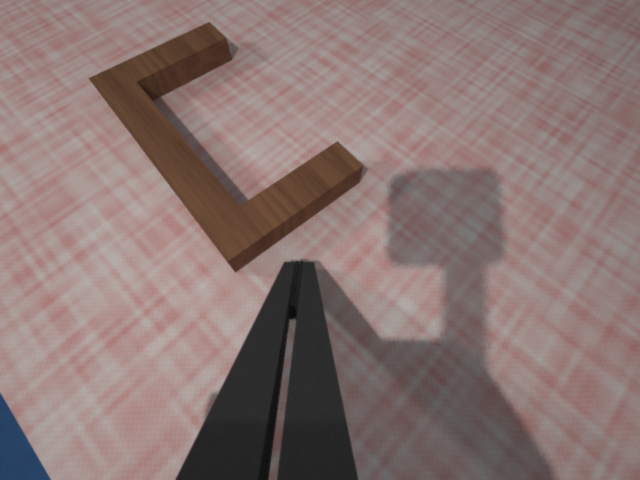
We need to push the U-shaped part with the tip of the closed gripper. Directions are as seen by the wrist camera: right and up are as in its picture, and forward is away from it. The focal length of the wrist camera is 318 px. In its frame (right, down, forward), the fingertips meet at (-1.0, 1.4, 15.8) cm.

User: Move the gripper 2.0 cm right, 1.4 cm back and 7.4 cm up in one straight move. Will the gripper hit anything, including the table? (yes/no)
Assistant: no

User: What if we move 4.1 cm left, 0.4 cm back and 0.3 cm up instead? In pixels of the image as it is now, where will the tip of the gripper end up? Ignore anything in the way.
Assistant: (214, 262)

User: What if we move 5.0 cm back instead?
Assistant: (290, 279)

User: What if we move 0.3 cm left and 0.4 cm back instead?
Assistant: (293, 268)

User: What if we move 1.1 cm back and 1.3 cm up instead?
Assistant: (297, 240)
